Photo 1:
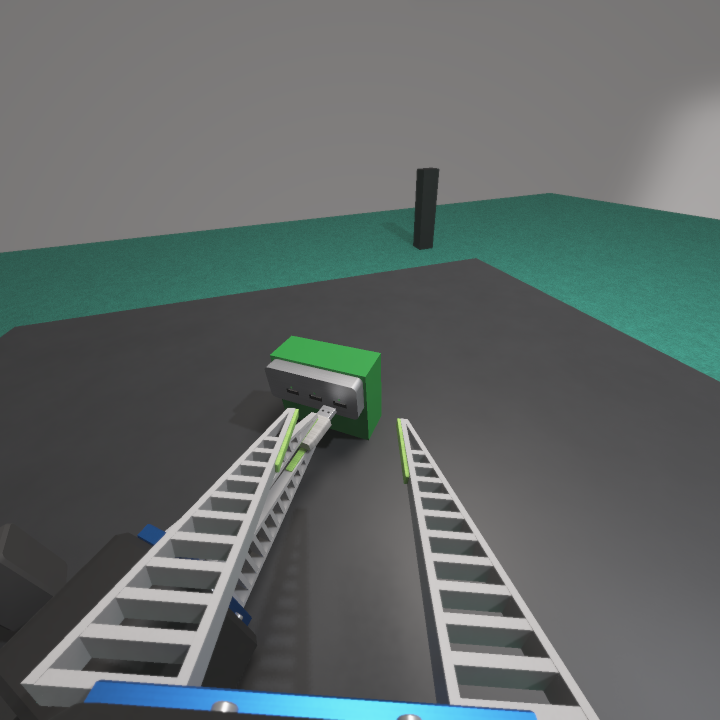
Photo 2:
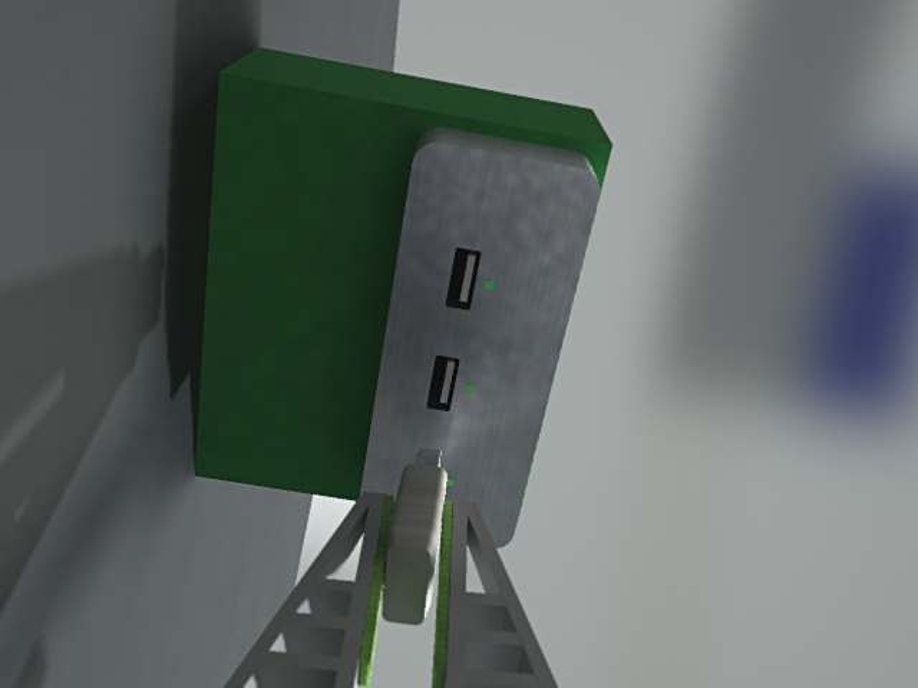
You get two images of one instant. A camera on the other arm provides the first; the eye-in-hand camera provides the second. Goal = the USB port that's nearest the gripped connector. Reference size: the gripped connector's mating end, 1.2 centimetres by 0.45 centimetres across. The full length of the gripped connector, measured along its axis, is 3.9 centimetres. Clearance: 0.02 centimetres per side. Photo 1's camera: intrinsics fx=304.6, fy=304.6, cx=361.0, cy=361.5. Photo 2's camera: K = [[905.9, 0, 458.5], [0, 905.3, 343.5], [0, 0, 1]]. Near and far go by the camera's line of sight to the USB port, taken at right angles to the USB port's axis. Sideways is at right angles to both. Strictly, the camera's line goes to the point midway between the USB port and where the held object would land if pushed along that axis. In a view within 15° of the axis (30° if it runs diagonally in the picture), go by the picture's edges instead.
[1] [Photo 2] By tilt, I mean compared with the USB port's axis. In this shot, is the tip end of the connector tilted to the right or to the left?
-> It's tilted to the right.
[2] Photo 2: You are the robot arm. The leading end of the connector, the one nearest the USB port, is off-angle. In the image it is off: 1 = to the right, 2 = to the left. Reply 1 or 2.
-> 1
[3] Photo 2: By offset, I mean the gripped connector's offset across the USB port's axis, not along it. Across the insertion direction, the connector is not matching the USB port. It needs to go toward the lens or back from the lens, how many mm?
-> Back from the lens, 5 mm.
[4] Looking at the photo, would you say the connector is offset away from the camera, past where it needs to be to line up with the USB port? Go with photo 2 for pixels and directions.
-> No
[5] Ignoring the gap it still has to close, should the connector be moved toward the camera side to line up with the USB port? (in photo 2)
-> No
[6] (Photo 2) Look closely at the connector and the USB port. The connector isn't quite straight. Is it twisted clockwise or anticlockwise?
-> anticlockwise
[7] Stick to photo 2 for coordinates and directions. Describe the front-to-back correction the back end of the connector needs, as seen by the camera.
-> Leaning away from the camera
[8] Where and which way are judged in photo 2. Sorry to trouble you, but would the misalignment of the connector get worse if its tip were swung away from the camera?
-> Yes
